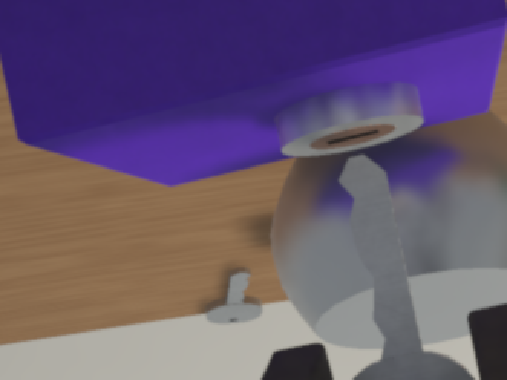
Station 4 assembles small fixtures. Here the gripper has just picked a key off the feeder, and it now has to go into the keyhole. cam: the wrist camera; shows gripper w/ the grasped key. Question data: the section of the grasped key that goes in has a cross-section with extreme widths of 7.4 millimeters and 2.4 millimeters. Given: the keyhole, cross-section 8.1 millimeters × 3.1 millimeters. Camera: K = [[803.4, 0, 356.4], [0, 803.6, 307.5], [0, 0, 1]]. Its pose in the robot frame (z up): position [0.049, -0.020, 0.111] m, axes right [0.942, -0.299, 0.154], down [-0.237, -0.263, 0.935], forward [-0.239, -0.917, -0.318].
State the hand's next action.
It's lined up and straight, so push it straight in.
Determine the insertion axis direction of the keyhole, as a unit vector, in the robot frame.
[0.04, 0.34, -0.94]
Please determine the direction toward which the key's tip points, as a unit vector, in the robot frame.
[0.04, 0.34, -0.94]
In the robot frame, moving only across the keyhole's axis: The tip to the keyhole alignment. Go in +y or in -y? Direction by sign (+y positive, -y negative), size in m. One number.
0.000
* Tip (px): (357, 157)
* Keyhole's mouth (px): (352, 136)
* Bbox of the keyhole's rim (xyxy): [325, 129, 379, 144]
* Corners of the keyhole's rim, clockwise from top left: (325, 141), (377, 129), (379, 132), (328, 144)
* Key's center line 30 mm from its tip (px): (398, 349)
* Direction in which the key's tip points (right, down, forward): [-0.21, -0.98, -0.02]
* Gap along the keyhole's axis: 0.003 m
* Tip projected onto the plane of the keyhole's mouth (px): (352, 136)
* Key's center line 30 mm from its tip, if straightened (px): (397, 349)
